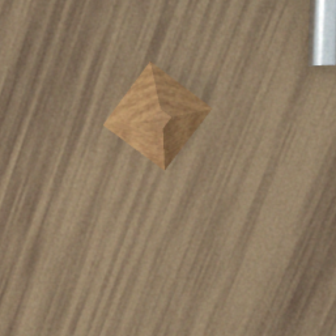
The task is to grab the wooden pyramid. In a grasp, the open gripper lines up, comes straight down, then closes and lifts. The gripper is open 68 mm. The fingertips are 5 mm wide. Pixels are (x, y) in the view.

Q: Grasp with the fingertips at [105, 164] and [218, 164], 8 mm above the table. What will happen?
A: The fingers miss it, and close on air.
